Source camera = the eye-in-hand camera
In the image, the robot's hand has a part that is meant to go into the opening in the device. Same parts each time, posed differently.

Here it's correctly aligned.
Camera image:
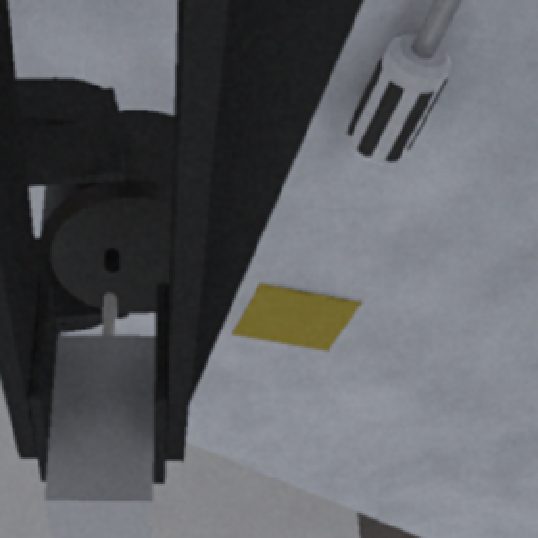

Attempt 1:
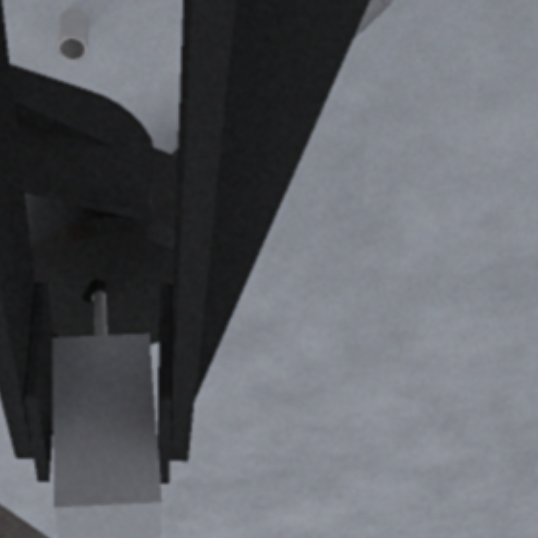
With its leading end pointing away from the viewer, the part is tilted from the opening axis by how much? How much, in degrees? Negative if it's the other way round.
-1
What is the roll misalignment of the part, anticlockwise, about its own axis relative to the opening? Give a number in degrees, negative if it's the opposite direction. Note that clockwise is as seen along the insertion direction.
25
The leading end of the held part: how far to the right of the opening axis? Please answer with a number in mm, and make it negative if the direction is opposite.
1.1
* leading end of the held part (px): (99, 301)
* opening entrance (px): (93, 291)

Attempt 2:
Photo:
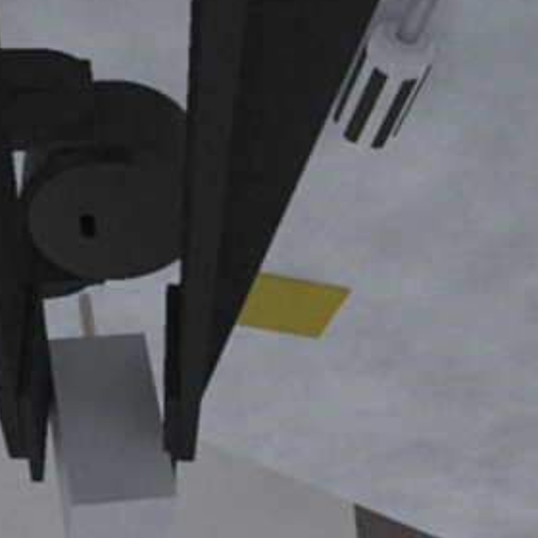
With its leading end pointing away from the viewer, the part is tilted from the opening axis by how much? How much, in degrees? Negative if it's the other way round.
0
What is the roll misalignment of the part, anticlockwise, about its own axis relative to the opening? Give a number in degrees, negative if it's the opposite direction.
-6
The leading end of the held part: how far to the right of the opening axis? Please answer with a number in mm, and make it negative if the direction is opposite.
0.1
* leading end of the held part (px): (83, 303)
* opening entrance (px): (87, 226)

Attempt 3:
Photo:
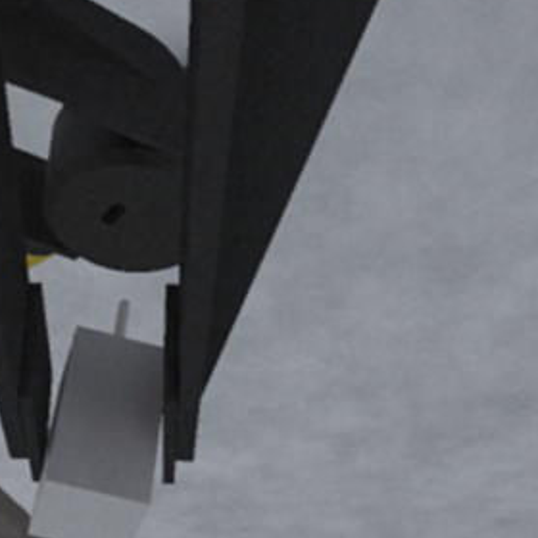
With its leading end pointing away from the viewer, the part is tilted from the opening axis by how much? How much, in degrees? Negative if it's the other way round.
8
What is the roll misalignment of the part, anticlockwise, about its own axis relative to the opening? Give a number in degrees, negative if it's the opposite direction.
20
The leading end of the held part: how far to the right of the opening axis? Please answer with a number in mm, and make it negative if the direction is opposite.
3.2
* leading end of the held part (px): (122, 309)
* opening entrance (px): (113, 214)

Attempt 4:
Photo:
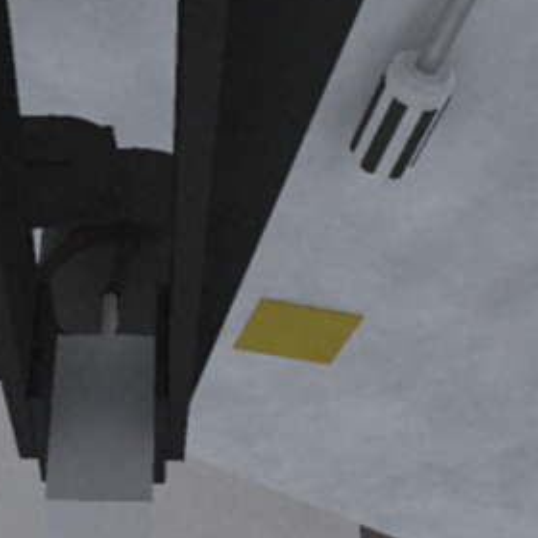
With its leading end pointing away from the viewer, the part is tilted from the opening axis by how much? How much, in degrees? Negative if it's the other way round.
0
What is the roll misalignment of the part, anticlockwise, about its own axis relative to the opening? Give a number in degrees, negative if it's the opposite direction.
0
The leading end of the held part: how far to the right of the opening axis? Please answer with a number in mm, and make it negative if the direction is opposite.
-0.1
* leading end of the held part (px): (110, 303)
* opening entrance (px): (110, 302)

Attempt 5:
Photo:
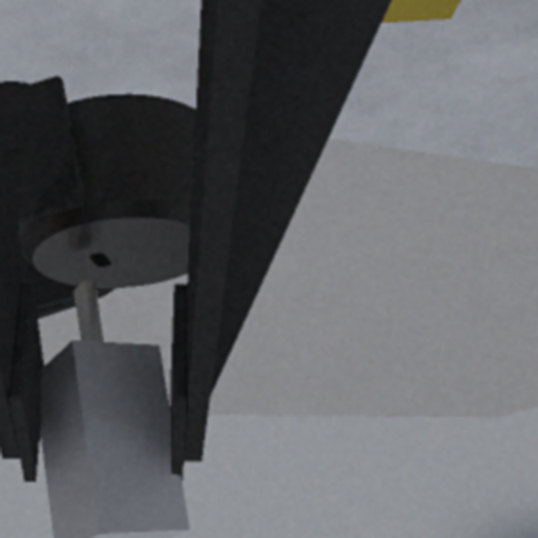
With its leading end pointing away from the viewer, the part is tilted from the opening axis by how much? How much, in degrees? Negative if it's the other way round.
4
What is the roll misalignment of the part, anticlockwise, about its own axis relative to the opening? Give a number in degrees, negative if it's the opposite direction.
-42
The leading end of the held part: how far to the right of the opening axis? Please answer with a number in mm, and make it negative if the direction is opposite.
-3.1
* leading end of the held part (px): (84, 286)
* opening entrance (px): (100, 260)

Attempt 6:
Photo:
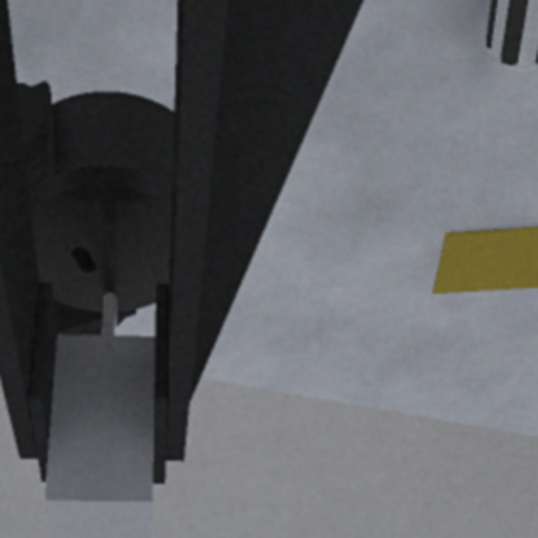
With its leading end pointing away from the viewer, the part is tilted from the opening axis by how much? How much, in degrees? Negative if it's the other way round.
0
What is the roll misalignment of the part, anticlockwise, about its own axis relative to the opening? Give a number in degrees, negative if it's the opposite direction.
-20
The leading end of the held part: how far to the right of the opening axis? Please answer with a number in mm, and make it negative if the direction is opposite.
5.0
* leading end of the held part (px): (110, 303)
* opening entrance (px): (83, 259)

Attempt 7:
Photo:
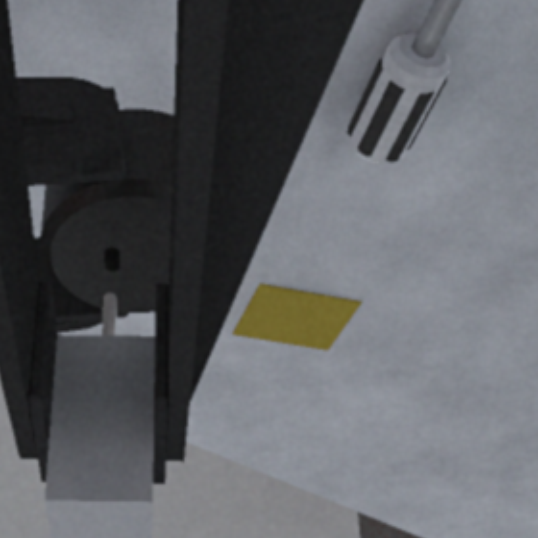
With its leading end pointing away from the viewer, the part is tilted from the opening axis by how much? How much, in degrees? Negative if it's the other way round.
0
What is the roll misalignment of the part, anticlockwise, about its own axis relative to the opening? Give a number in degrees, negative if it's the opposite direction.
0
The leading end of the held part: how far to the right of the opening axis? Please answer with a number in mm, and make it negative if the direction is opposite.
0.0
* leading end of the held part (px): (110, 303)
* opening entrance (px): (112, 259)
